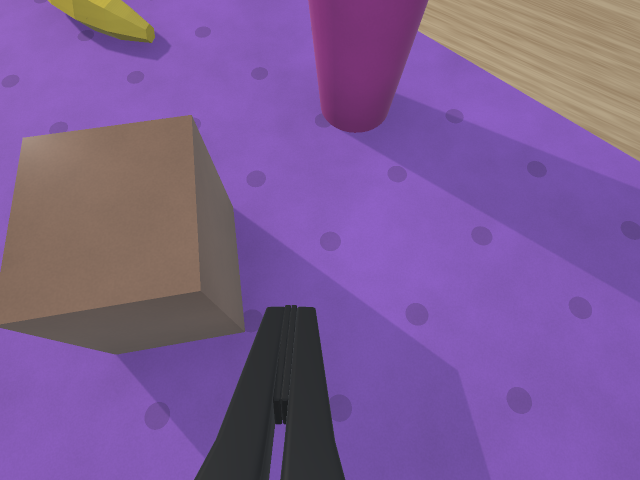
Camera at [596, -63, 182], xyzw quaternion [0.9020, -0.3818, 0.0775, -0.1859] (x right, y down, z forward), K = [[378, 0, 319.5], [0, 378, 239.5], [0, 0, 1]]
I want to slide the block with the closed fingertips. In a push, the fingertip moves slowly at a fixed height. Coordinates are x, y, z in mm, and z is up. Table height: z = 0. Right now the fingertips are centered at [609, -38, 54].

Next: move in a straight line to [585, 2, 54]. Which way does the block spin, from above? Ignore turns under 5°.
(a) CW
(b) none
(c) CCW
a

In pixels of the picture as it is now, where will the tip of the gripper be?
[163, 287]

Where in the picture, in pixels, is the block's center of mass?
[149, 248]

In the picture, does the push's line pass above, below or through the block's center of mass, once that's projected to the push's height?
Below it

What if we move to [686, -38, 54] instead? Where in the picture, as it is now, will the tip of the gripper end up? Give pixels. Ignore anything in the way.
[432, 175]

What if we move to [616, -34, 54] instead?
[300, 293]
